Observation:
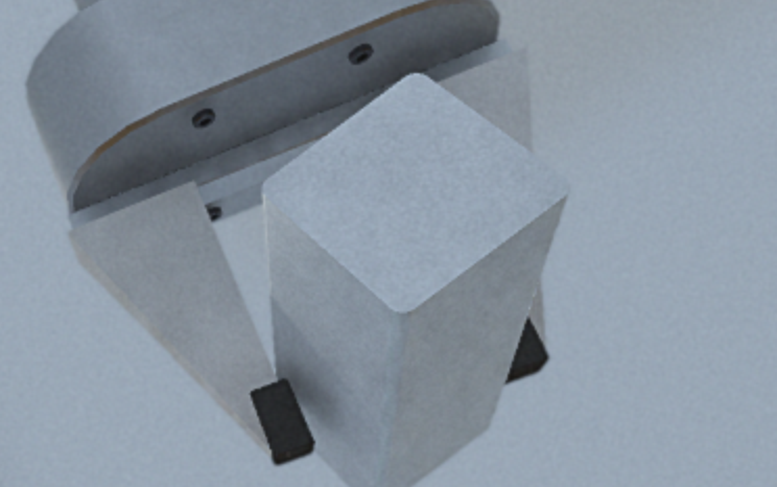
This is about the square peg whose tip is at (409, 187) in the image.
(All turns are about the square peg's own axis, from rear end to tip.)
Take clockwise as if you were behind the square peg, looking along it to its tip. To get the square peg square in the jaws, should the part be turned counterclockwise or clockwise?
counterclockwise

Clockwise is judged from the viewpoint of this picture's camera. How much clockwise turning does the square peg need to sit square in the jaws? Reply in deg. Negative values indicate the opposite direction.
18

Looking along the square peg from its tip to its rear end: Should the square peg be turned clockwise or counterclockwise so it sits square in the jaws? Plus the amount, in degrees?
18 degrees clockwise

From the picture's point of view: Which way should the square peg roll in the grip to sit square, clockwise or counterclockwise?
clockwise

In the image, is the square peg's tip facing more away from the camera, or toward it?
toward
